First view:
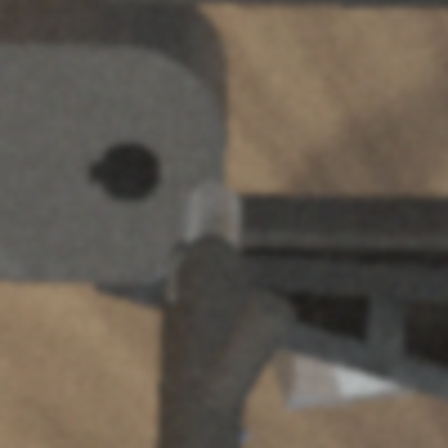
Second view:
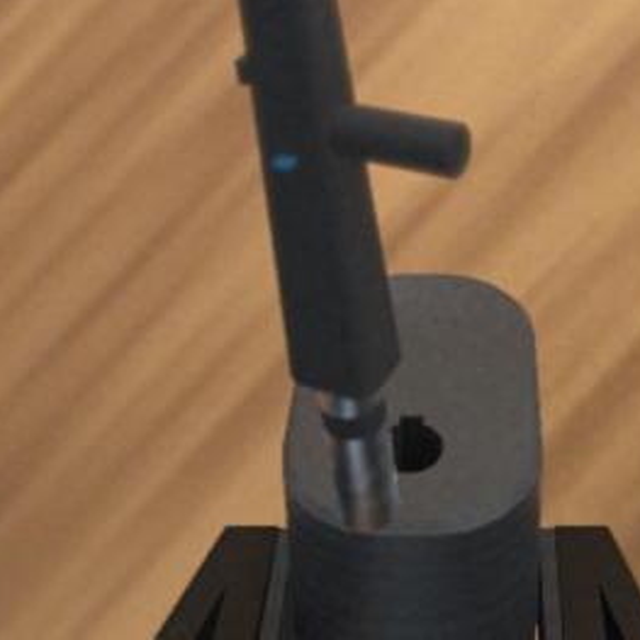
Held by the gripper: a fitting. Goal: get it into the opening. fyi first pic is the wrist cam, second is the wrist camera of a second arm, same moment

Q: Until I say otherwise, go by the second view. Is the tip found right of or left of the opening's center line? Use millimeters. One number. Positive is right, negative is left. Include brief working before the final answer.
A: Tip at (369, 508), opening at (409, 447)
Gap along the axis ≈ 0.8 mm
Pushed straight in, it lands at (370, 518)
Its miss has a component of 42.2 px left
Scale that way ≈ 15.87 px/mm
Offset = 42.2 / 15.87 = 2.7 mm
So: -2.7

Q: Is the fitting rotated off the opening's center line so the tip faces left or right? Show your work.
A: Tip at (369, 508)
30 mm back along its center line: (299, 72)
If it were straight, that would be at (350, 71)
The difference has a component of 51.4 px left
At about 19.57 px/mm, that's 51.4 / 19.57 = 2.6 mm
Its rear end leans asin(2.6 / 30) = 5° that way, so its tip points right
So: right

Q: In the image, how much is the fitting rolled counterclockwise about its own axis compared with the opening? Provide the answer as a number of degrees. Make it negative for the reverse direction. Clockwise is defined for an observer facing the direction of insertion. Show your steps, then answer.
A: Across its tip, its midline runs from (343, 499) to (396, 517)
Matched to the opening, that would run from (339, 510) to (400, 506)
So it's rolled about 26° clockwise
So: -26

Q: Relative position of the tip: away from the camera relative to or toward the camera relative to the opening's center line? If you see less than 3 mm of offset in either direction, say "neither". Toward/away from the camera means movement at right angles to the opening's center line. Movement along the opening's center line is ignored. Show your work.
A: The second view: tip at (369, 508), opening at (409, 447)
The first view: tip at (213, 208), opening at (129, 172)
Let g be the gap along the axis, d the offset away from the second view's camera, and s the offset to the right in the second view
s ≈ -2.7 mm
In the second view it looks -3.3 mm out along the axis: 0.71 g + 0.7 d + 0.02 s = -3.3
In the first view it looks 6.0 mm across the axis (right is positive): -0.97 d - 0.24 s = 6.0
Solving: g = 0.9 mm, d = -5.5 mm
So: toward
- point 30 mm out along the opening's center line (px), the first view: (96, 374)
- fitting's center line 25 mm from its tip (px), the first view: (201, 410)
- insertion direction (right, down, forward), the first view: [-0.02, -0.27, 0.96]
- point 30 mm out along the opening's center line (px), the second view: (398, 35)
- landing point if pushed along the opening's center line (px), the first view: (213, 203)
